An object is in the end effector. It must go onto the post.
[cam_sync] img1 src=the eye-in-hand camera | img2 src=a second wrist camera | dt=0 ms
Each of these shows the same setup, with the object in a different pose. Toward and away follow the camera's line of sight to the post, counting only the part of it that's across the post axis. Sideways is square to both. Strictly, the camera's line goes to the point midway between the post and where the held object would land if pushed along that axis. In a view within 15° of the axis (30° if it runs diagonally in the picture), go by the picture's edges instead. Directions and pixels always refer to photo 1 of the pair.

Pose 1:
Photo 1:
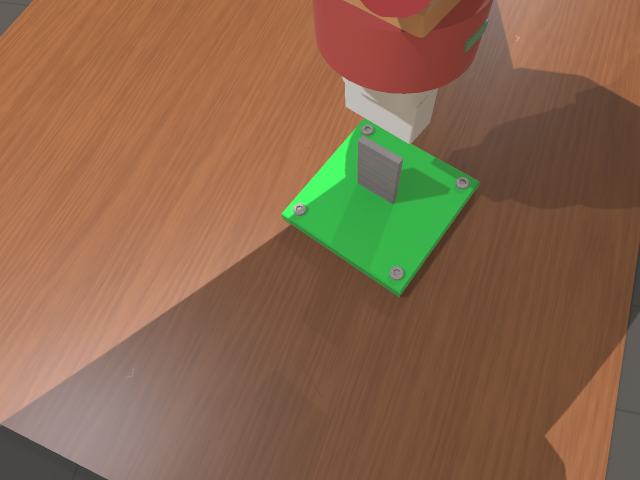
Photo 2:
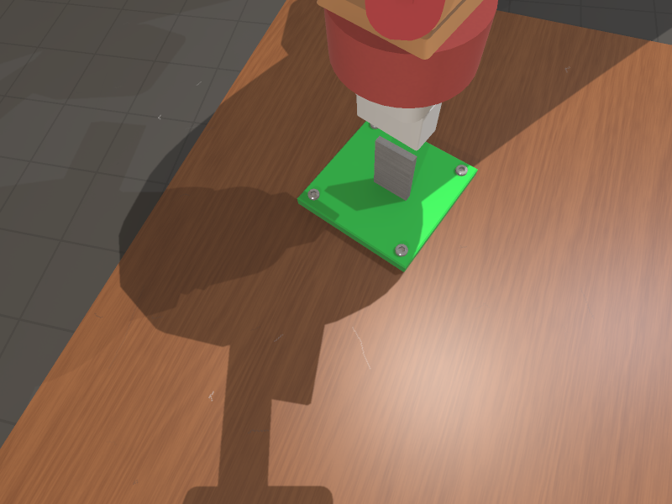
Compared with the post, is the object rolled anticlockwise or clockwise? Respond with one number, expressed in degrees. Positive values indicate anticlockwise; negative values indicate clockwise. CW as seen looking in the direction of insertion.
-2.3
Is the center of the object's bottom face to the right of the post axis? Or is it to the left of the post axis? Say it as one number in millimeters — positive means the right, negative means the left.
1
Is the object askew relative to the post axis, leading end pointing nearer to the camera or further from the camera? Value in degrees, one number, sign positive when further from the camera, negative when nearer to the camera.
-1.5
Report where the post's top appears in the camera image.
(380, 149)
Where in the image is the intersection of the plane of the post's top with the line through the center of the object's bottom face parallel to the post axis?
(383, 145)

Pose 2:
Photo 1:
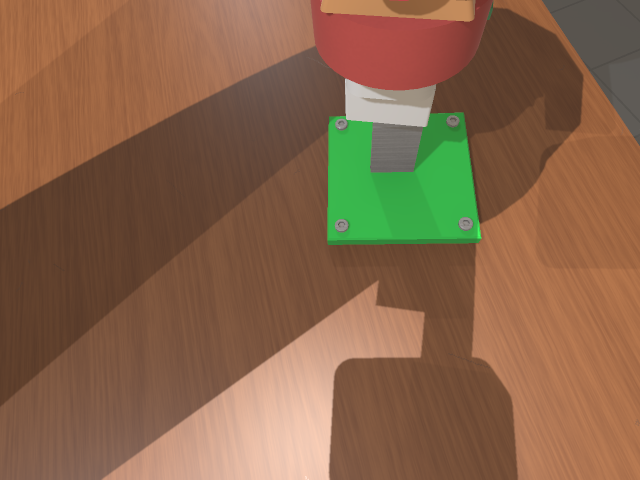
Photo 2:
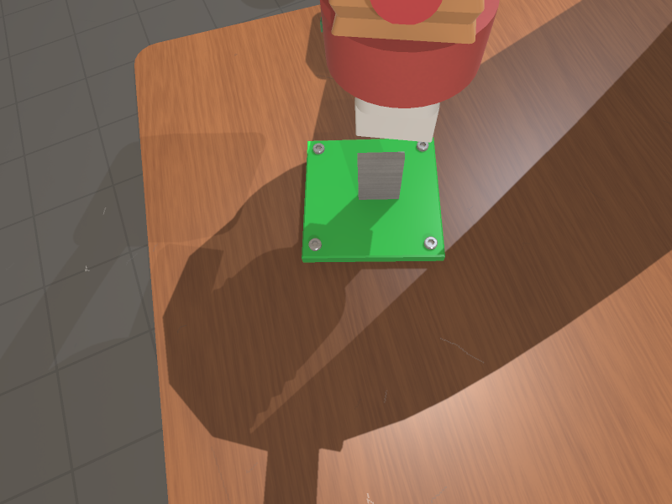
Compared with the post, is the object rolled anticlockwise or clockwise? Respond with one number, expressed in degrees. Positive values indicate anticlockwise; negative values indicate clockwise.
-8.5
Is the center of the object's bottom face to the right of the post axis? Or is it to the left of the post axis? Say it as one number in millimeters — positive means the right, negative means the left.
-4
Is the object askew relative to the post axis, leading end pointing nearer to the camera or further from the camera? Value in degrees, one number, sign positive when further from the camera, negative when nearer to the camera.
0.0
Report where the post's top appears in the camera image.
(397, 123)
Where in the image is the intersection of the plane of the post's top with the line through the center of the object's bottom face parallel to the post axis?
(385, 132)

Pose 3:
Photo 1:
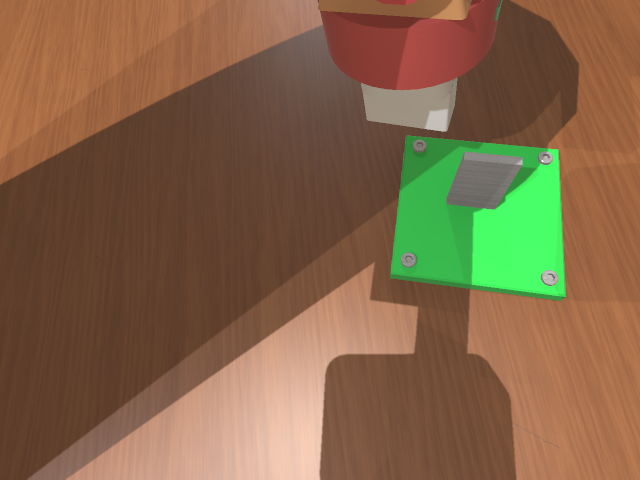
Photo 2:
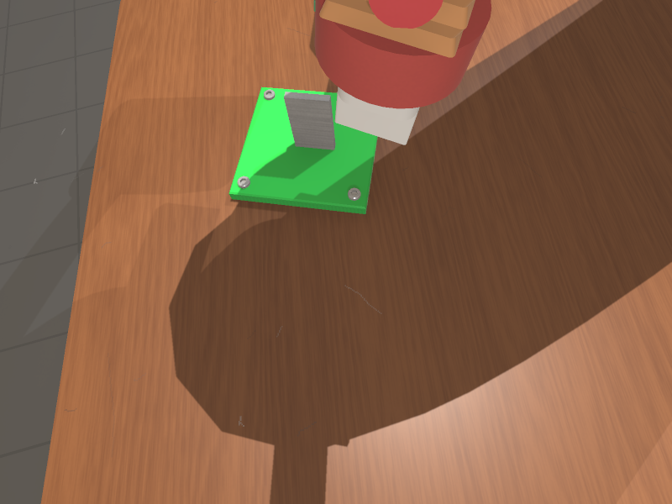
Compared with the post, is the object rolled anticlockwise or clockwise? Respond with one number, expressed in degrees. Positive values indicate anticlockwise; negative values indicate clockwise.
-9.9
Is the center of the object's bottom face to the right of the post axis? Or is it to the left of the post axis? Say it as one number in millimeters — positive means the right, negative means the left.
-28
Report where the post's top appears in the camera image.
(493, 158)
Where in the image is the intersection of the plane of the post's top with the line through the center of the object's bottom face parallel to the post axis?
(408, 119)

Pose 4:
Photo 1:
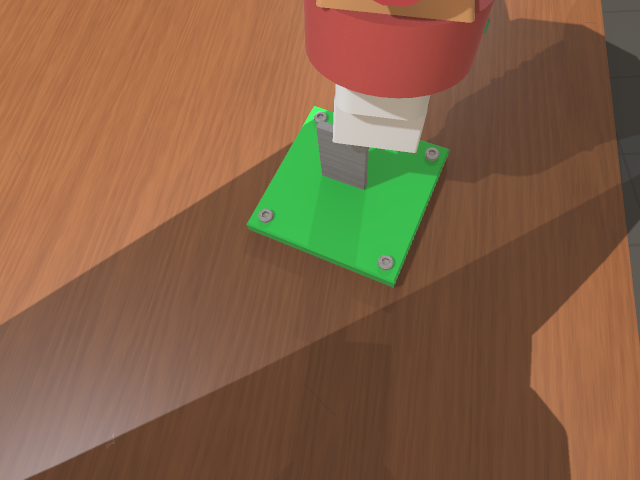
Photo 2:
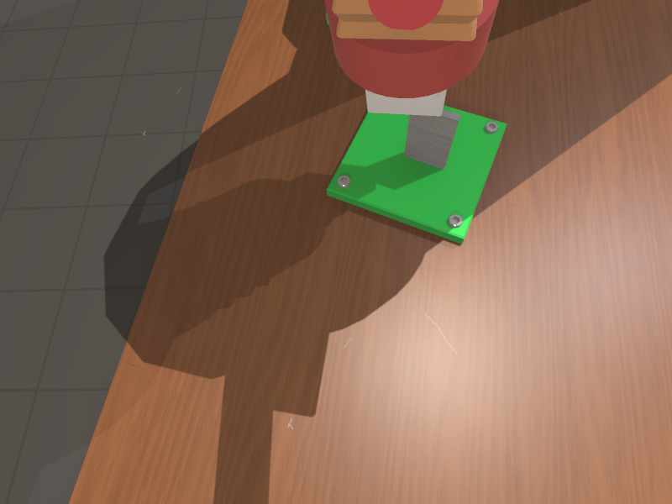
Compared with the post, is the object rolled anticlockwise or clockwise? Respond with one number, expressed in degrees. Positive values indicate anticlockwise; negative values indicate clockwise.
15.2
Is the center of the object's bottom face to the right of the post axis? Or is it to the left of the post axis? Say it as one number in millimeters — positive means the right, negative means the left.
10
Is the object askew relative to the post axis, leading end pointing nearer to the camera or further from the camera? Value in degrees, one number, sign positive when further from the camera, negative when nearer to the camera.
-9.4
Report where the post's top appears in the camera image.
(342, 131)
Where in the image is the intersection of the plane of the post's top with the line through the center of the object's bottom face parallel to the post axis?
(375, 139)

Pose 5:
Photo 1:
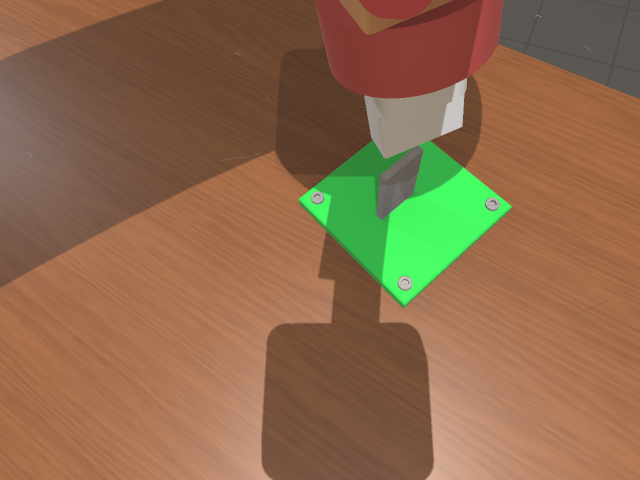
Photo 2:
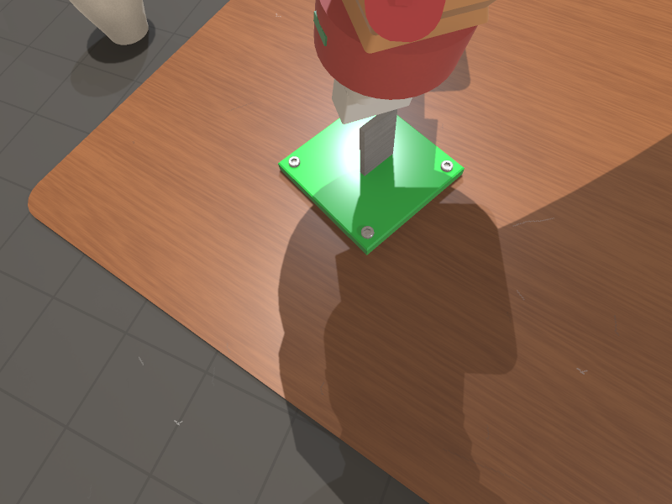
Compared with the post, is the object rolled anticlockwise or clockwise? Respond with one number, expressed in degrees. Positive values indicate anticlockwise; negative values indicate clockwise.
-20.4
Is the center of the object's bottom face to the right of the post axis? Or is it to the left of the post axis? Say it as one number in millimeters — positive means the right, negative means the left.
2
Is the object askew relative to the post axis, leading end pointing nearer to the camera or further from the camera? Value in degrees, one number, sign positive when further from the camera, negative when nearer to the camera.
-7.0
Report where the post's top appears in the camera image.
(402, 162)
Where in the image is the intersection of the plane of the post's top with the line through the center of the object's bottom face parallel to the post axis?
(411, 154)
